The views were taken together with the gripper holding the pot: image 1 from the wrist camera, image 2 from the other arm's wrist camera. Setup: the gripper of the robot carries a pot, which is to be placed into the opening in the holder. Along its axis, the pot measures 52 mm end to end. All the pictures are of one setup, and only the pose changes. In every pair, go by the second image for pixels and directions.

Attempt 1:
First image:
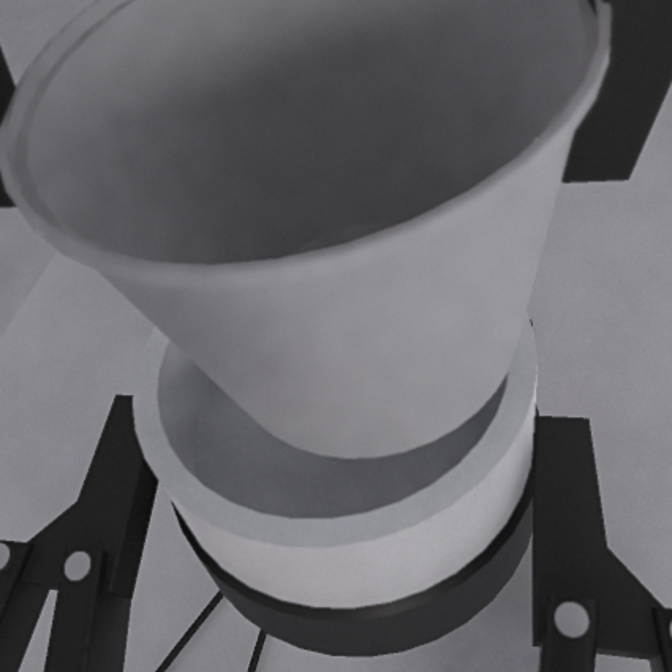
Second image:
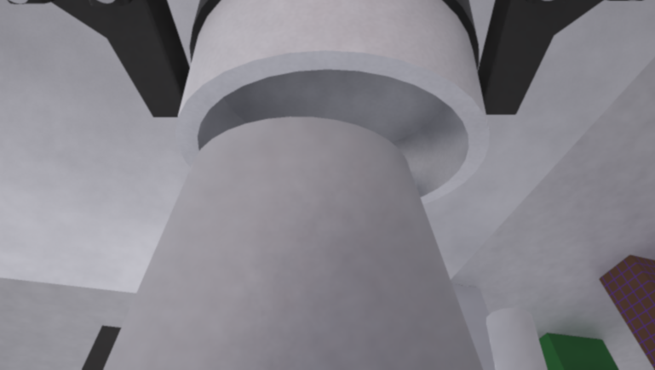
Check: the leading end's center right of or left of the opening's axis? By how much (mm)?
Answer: left, 6.7 mm

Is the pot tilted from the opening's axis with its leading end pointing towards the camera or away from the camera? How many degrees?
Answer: away, 3°

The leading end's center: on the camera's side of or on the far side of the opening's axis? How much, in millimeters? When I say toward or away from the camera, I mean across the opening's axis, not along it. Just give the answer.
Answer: far side, 3.2 mm

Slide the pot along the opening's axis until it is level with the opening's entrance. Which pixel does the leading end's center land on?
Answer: (305, 166)

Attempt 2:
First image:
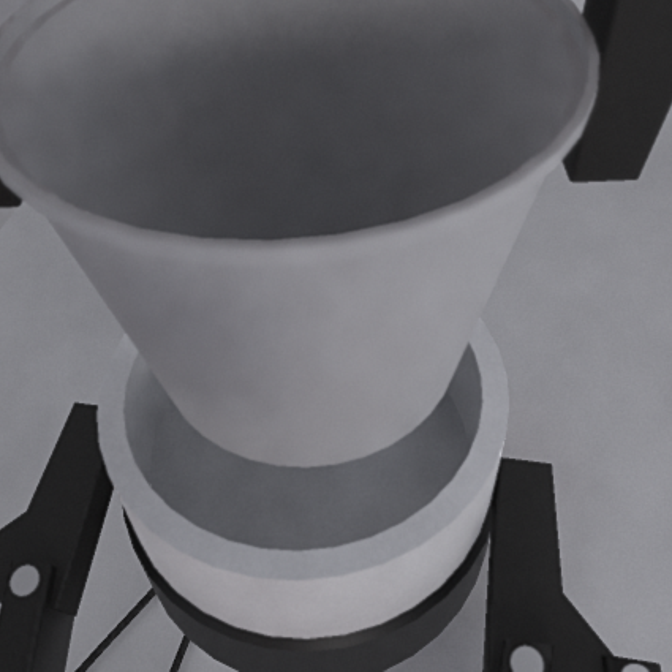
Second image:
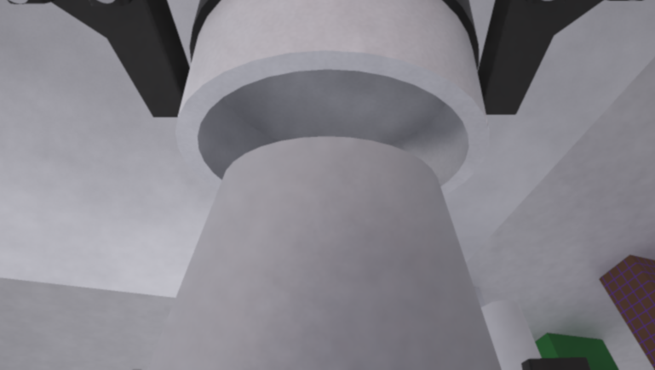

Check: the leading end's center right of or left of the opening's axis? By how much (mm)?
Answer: left, 0.5 mm

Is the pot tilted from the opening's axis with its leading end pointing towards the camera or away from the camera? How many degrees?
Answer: 0°

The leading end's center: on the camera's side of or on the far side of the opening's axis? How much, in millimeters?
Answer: far side, 3.6 mm

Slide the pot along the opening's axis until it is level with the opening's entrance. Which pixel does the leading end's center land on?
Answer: (332, 168)

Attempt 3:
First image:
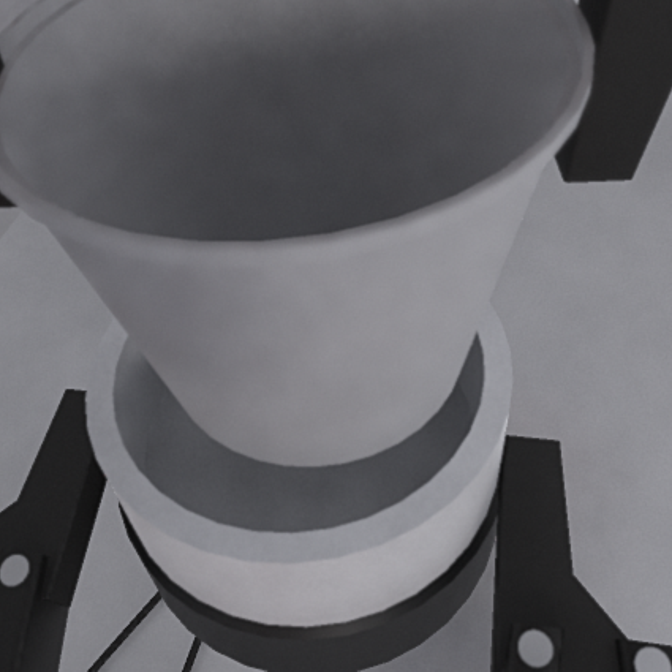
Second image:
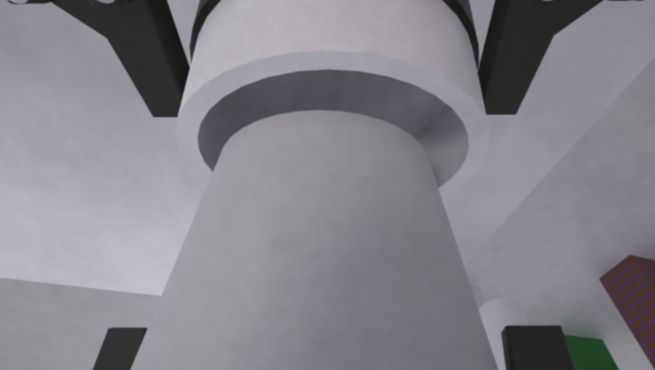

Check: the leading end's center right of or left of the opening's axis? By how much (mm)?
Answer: left, 2.0 mm

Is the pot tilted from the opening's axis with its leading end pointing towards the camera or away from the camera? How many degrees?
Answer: 0°

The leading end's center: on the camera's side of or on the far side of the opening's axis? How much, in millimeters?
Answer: far side, 4.4 mm

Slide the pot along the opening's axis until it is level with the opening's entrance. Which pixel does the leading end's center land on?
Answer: (326, 169)

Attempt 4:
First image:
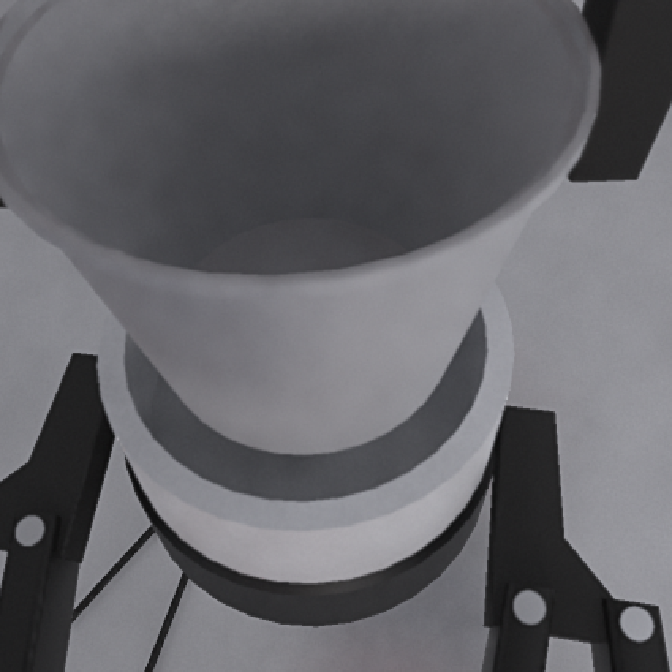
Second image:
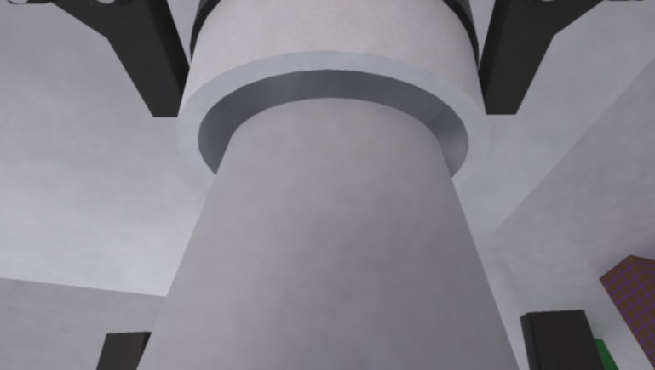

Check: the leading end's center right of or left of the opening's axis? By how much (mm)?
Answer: right, 0.1 mm

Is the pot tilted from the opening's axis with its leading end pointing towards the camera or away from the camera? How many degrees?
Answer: 0°

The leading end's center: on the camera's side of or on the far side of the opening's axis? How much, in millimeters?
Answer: far side, 1.4 mm

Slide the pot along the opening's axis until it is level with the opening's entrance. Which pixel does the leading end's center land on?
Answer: (335, 163)
